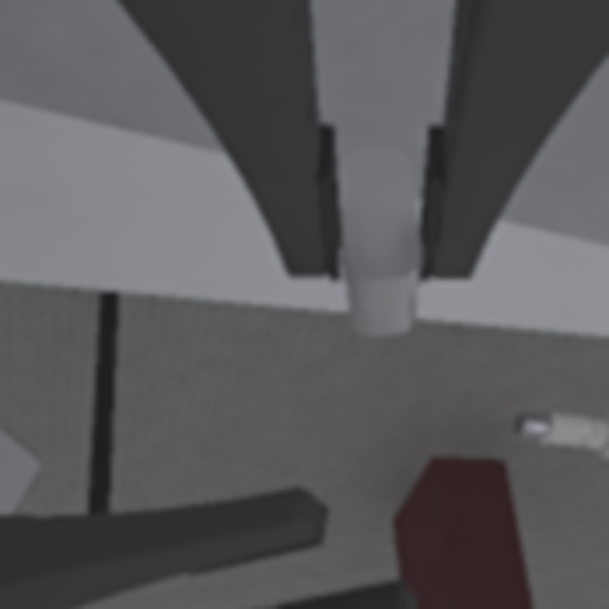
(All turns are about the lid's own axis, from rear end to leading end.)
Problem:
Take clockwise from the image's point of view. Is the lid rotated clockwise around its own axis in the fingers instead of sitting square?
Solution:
no
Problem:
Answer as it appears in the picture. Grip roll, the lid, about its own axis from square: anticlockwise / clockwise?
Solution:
anticlockwise
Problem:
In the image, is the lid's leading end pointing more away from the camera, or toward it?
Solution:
away
